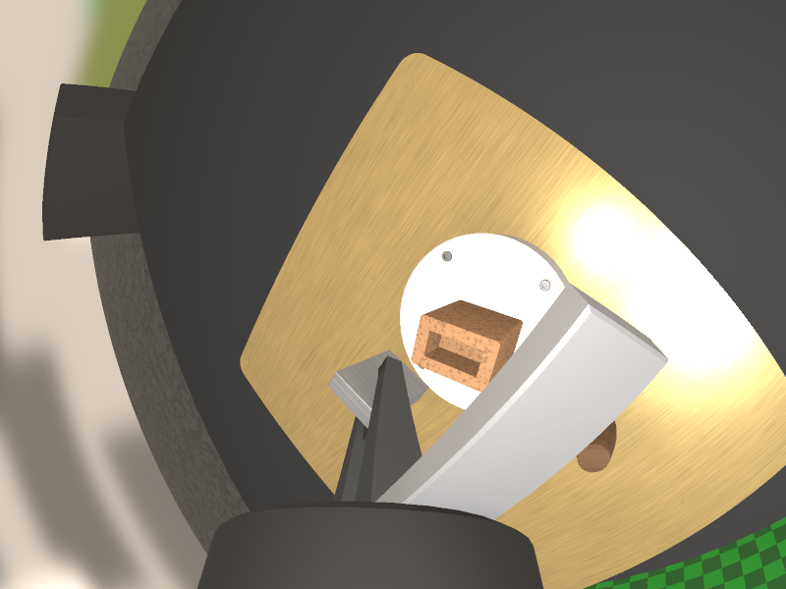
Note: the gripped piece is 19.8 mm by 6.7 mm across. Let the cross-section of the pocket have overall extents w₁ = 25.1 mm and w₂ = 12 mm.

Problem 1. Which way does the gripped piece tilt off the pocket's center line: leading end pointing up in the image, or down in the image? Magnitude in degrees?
2° down

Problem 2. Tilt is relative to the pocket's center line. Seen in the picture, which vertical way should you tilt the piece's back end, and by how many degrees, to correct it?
Down, 2°

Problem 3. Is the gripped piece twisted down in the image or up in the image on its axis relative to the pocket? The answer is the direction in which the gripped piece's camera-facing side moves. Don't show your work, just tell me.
Down

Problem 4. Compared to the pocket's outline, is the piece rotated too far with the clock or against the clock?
with

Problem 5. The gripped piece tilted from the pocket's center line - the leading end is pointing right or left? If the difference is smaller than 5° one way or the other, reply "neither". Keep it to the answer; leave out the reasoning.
neither

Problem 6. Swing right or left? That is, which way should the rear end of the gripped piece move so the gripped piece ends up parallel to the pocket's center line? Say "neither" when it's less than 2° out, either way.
neither

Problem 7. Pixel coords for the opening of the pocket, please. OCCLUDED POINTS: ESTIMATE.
(452, 353)

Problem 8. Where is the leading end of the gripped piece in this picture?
(404, 374)

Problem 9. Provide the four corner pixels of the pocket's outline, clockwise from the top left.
(429, 330), (483, 351), (476, 377), (423, 355)

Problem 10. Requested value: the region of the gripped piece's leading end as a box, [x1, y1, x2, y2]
[381, 349, 429, 399]

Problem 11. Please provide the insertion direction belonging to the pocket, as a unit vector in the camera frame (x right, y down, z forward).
[0.54, -0.14, 0.83]

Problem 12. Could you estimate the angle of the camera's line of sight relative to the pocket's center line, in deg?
29

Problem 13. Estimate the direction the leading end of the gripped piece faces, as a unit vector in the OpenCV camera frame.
[0.55, -0.11, 0.83]

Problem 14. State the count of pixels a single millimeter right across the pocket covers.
2.2

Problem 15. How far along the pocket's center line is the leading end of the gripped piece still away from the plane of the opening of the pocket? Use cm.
2.83 cm

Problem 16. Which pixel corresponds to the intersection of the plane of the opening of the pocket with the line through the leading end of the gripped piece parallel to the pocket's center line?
(438, 352)
